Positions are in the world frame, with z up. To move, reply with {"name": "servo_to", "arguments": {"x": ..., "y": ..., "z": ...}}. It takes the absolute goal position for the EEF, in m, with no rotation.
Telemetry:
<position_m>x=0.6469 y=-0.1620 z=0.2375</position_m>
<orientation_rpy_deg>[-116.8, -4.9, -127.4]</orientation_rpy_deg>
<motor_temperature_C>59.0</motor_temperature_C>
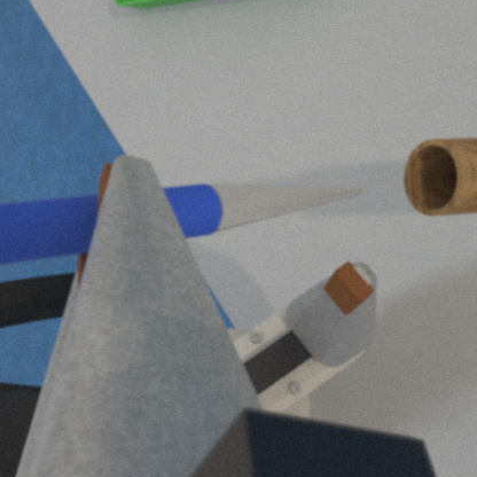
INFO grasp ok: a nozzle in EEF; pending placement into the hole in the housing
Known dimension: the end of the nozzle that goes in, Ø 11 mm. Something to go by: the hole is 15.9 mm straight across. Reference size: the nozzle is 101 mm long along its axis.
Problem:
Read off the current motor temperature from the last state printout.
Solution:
59.0 C
